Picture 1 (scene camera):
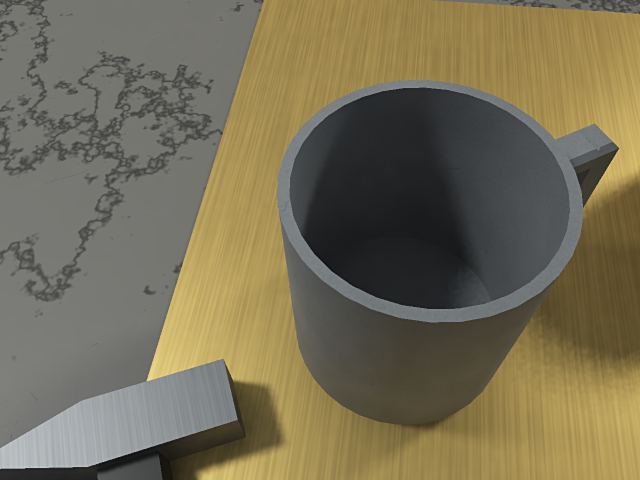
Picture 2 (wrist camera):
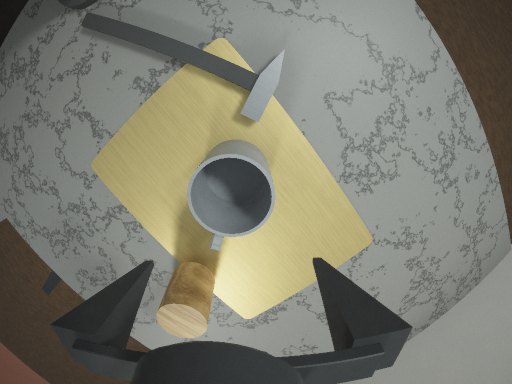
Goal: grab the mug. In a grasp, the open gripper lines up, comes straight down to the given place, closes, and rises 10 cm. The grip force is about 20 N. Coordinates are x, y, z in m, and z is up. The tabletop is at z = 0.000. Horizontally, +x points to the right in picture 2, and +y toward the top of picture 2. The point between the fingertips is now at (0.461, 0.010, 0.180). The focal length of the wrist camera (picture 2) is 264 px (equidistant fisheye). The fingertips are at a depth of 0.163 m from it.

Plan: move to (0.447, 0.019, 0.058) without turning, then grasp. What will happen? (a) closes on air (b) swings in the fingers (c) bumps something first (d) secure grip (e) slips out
d

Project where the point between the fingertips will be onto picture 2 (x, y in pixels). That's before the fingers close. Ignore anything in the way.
(225, 188)

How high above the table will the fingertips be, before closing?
0.058 m

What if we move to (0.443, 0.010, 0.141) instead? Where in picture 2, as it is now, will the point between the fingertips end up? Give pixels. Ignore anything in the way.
(211, 233)

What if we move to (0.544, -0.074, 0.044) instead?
(307, 254)
